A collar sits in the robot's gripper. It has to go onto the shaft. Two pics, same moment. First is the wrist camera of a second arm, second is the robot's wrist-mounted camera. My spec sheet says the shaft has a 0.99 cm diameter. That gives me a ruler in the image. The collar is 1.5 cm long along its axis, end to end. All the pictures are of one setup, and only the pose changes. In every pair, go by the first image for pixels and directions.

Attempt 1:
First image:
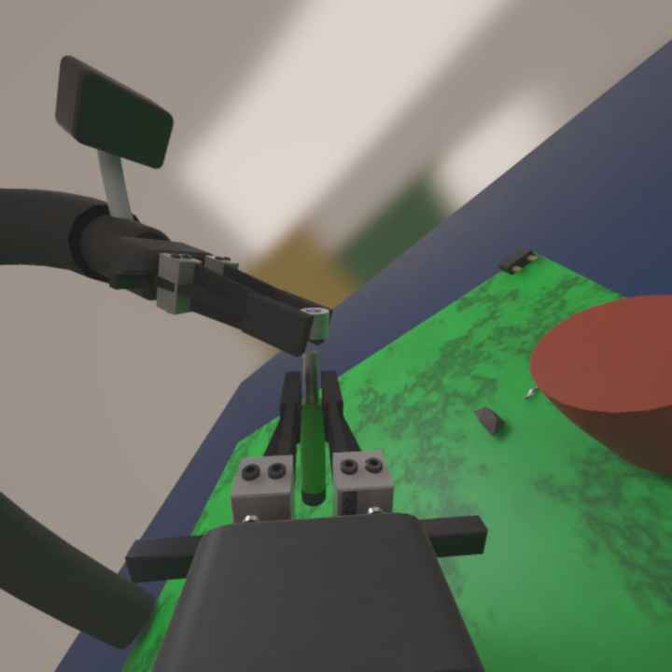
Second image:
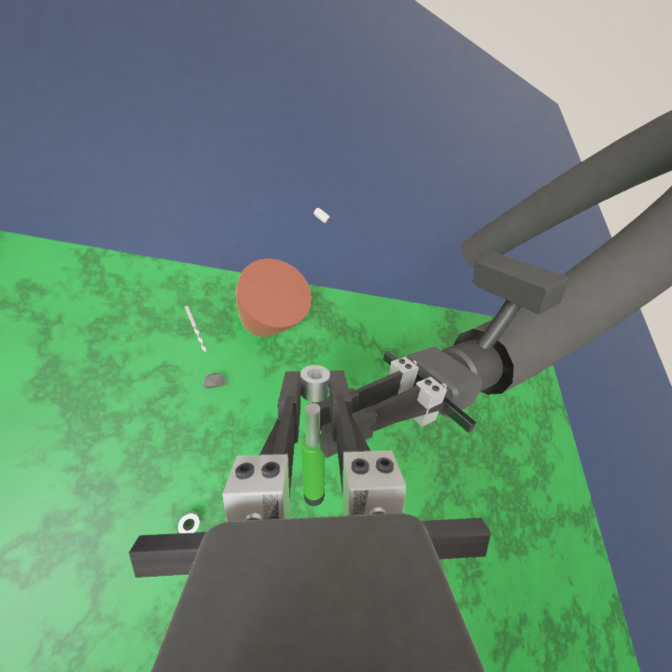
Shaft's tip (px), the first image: (310, 351)

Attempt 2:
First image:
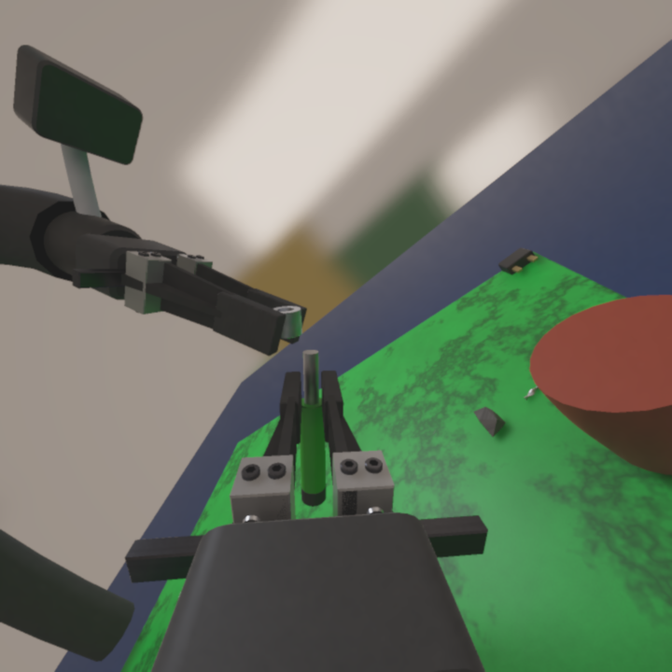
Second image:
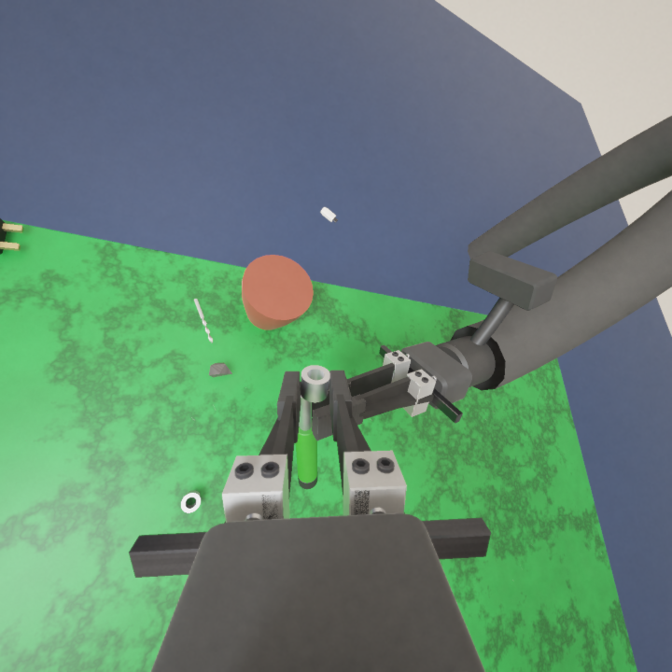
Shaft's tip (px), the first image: (310, 351)

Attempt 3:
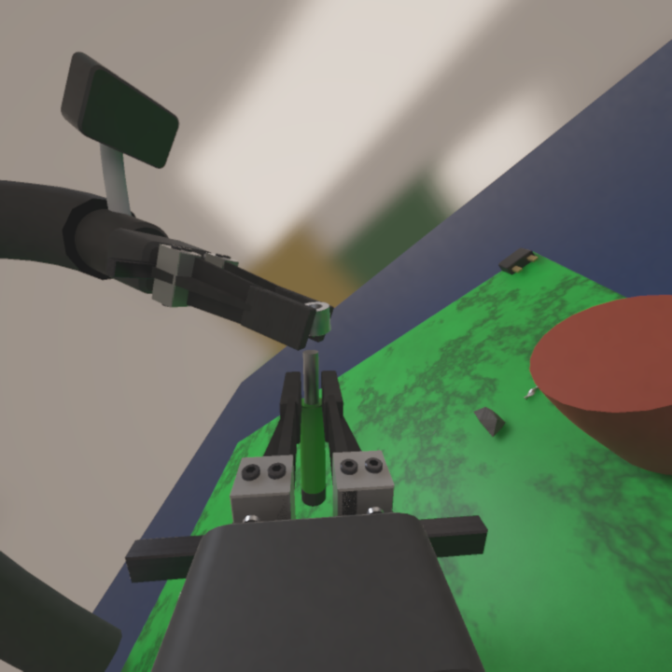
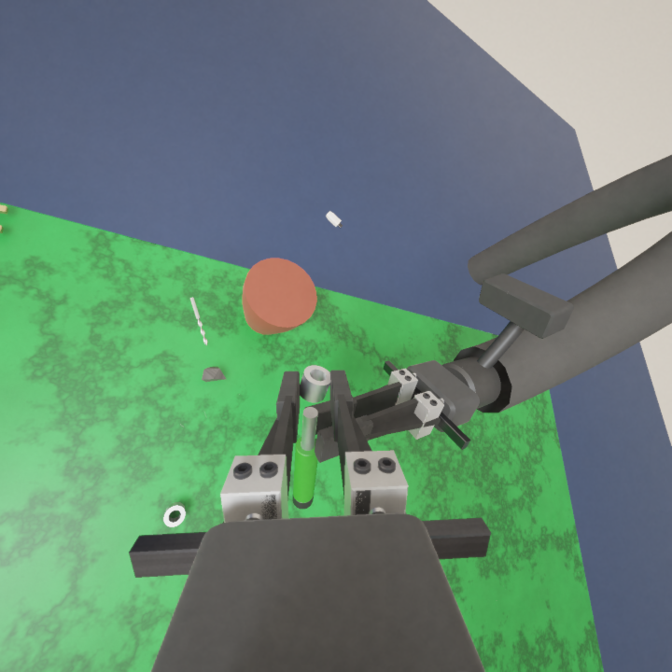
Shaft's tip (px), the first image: (310, 351)

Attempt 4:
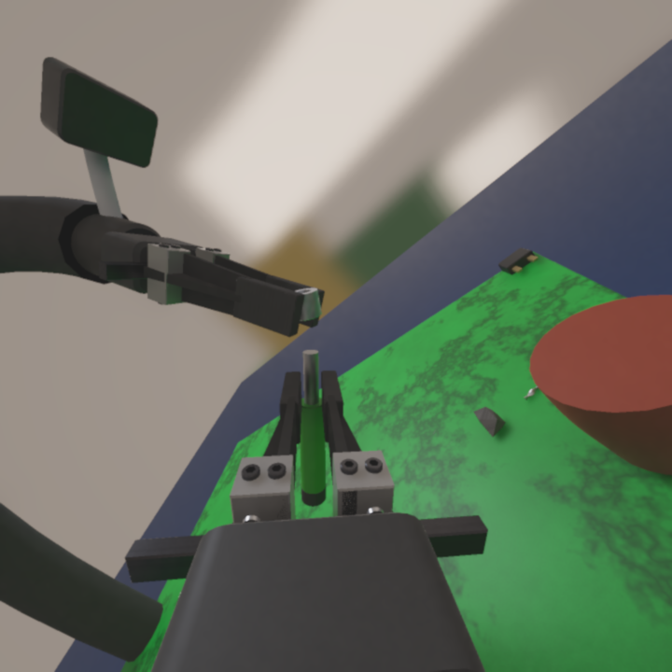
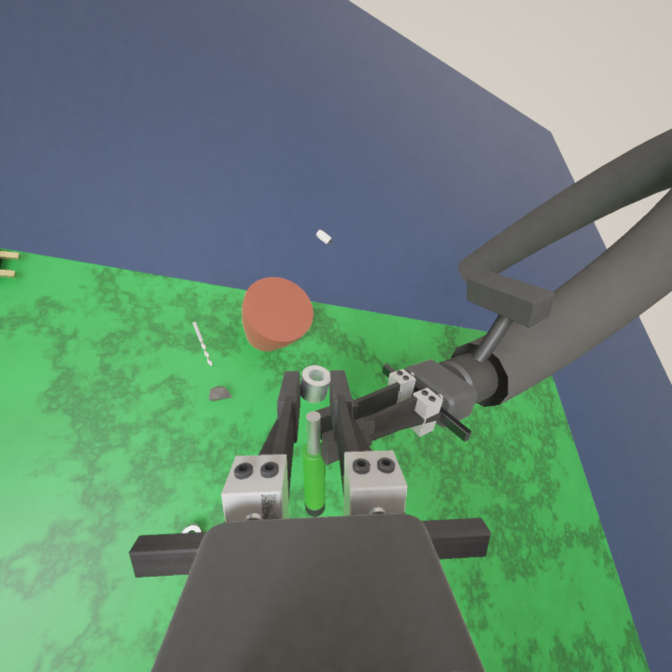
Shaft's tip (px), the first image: (310, 351)

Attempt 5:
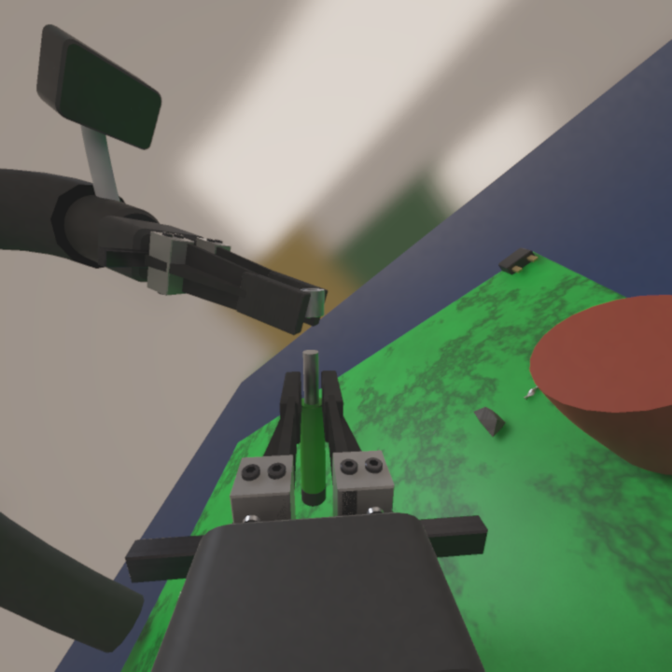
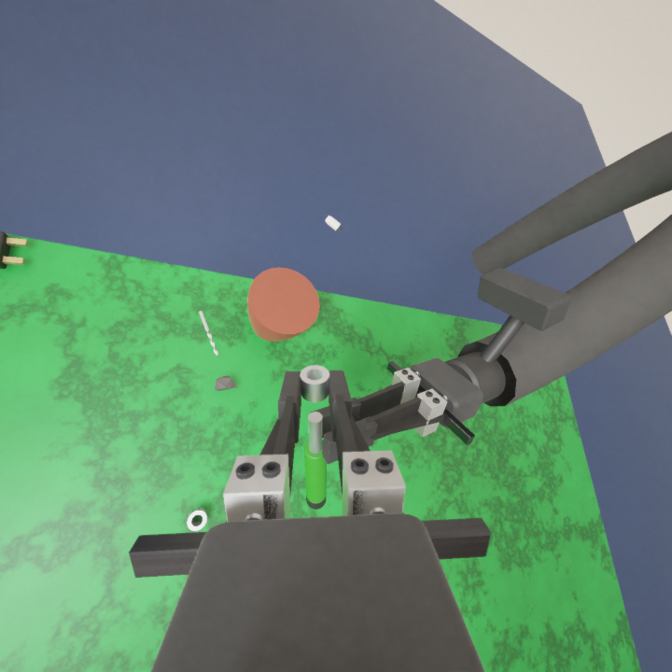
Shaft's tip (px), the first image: (310, 351)

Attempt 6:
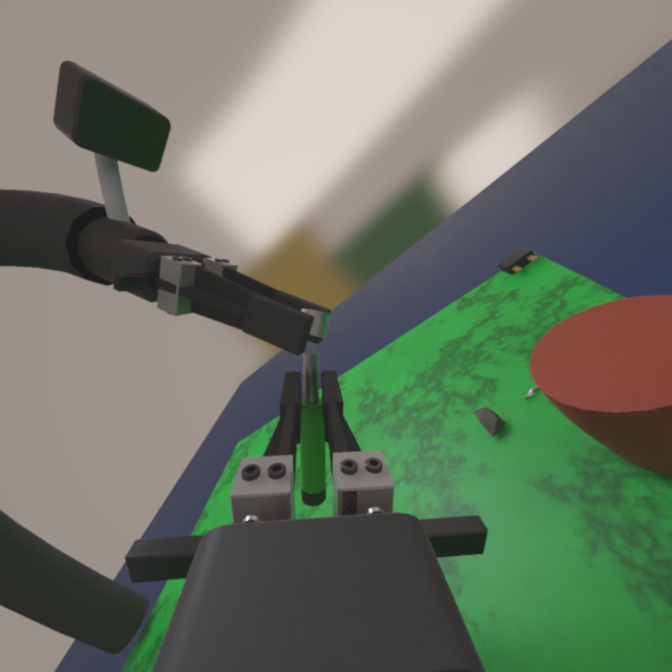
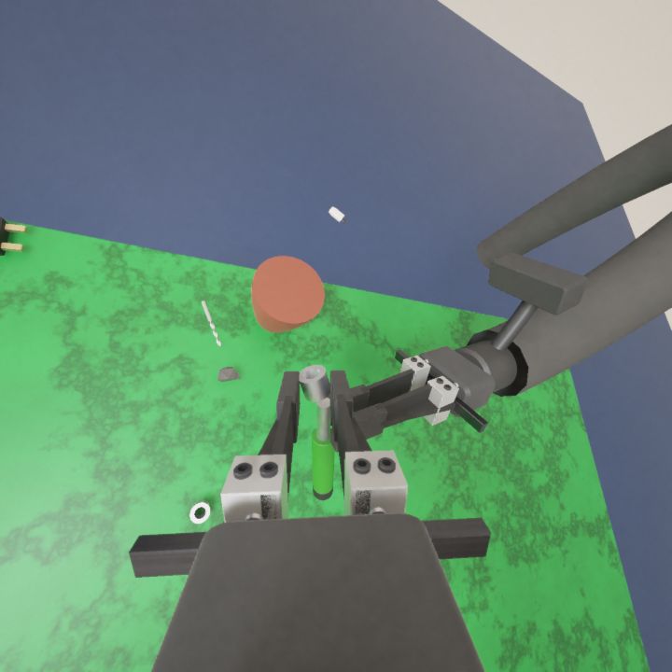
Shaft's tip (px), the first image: (310, 351)
